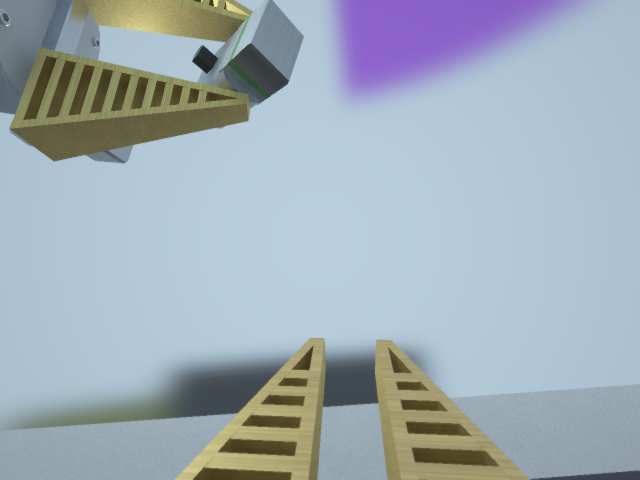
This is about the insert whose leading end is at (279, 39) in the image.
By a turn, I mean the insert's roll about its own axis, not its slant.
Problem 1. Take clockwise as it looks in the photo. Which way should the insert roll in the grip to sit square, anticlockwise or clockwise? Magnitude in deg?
10° anticlockwise
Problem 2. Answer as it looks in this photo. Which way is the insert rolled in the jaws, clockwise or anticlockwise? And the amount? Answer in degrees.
10° clockwise
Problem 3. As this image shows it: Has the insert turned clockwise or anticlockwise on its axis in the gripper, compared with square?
clockwise
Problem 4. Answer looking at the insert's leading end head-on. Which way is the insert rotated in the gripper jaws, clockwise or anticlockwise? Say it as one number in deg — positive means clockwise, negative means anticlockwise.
10
